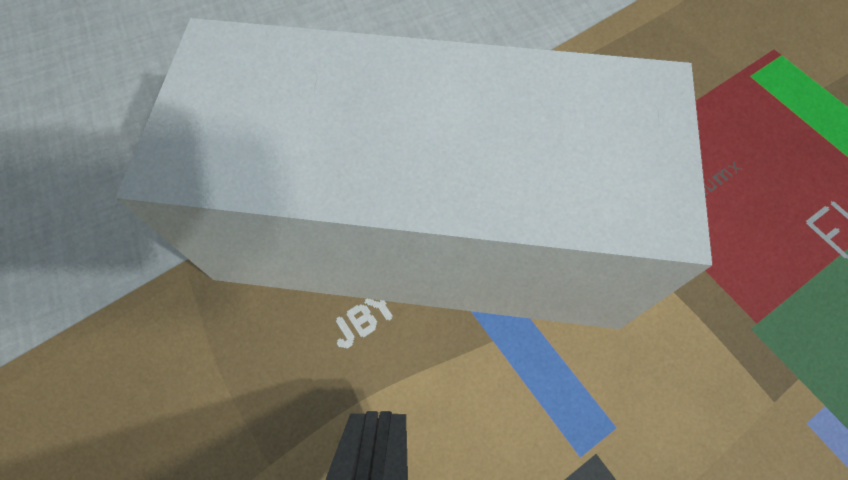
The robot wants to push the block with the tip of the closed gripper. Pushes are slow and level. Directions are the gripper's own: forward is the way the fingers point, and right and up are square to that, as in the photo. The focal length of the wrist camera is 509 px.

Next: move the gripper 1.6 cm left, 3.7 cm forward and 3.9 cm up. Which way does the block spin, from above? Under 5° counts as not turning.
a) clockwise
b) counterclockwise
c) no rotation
a

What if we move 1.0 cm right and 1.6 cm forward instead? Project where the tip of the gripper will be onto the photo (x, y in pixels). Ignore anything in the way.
[427, 382]
